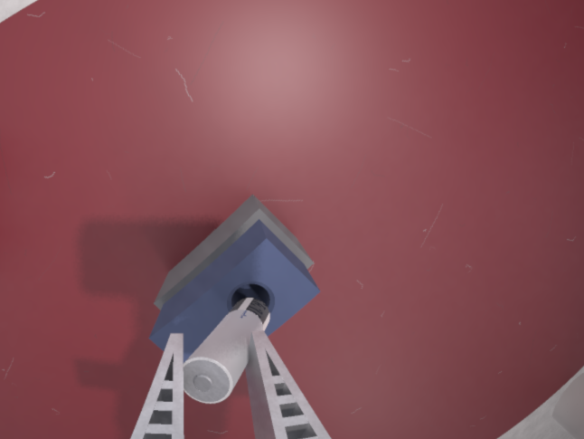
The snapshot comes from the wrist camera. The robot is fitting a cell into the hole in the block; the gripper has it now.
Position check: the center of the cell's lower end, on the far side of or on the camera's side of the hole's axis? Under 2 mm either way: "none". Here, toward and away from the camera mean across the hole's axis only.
Far side

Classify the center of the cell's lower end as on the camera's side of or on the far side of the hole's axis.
Far side

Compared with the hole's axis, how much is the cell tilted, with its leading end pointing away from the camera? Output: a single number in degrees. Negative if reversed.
8

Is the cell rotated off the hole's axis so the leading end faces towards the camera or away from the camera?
Away

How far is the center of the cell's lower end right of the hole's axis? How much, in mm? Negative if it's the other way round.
0

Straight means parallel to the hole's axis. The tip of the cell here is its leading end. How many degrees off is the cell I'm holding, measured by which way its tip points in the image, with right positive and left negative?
15°

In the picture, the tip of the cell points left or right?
right
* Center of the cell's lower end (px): (251, 315)
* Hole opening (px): (250, 303)
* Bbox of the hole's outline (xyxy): [231, 285, 270, 319]
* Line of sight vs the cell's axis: 25 degrees
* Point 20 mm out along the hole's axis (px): (253, 327)
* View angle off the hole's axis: 25 degrees
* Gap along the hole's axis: 6 mm
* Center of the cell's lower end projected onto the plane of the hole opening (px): (250, 308)
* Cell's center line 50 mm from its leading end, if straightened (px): (259, 400)
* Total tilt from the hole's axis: 17 degrees
